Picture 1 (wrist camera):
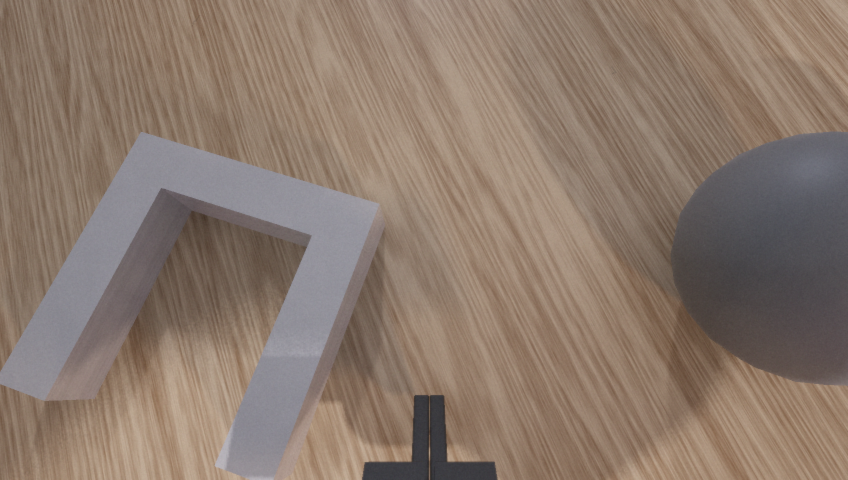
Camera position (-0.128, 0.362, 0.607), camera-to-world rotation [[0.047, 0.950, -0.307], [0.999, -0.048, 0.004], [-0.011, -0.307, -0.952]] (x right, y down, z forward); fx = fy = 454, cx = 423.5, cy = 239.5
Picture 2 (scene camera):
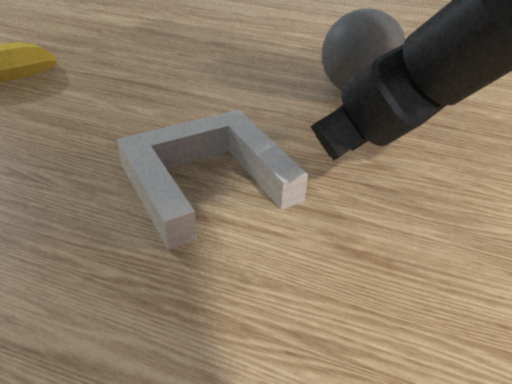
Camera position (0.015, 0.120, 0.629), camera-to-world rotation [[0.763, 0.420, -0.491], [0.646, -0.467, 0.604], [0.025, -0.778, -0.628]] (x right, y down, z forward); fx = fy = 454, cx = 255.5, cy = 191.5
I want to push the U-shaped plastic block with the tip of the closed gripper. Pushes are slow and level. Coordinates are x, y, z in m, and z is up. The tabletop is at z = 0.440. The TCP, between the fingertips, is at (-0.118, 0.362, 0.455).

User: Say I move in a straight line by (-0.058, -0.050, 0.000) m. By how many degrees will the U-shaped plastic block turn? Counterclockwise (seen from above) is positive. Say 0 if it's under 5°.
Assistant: 17

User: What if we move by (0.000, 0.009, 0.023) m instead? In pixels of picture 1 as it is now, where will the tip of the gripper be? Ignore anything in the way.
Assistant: (462, 421)

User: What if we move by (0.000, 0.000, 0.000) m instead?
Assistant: (429, 417)
